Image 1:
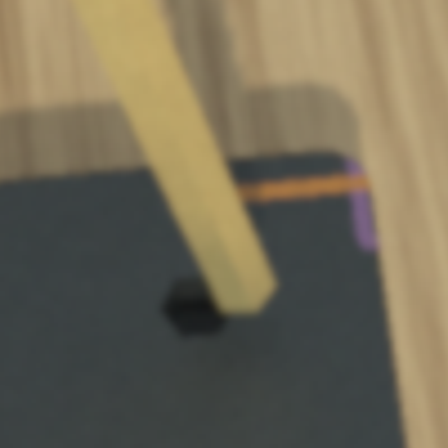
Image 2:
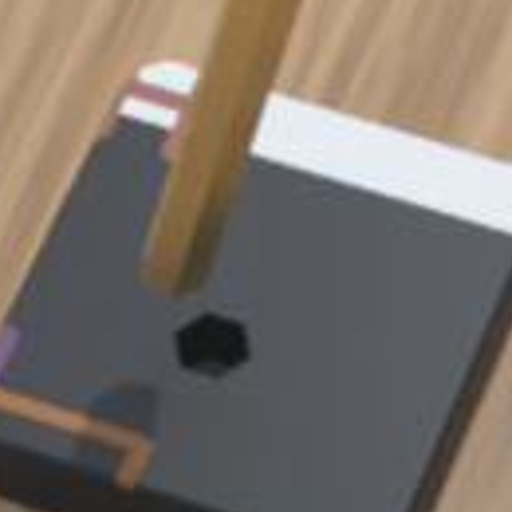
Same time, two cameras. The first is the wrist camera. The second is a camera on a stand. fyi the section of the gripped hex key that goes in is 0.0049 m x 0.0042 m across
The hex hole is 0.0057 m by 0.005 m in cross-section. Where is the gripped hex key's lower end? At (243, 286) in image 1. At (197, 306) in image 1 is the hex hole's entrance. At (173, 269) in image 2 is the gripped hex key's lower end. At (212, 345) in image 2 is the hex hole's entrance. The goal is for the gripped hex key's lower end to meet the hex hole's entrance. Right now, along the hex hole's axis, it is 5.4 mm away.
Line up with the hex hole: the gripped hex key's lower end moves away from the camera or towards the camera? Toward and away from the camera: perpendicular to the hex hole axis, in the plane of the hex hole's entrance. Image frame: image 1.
away
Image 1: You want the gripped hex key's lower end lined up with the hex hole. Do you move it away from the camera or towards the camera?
away
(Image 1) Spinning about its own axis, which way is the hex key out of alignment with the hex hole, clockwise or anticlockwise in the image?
It's out clockwise.
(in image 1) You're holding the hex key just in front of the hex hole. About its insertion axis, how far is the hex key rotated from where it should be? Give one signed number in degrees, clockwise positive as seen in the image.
+13.4°
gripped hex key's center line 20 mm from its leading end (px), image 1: (184, 158)
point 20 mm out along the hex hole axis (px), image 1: (194, 176)
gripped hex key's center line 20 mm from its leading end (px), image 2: (226, 110)
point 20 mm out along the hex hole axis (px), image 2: (209, 170)
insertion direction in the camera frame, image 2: [-0.01, 0.61, 0.79]
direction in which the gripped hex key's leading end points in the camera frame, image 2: [-0.19, 0.54, 0.82]
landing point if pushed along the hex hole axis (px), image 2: (174, 315)
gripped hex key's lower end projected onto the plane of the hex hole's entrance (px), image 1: (243, 318)
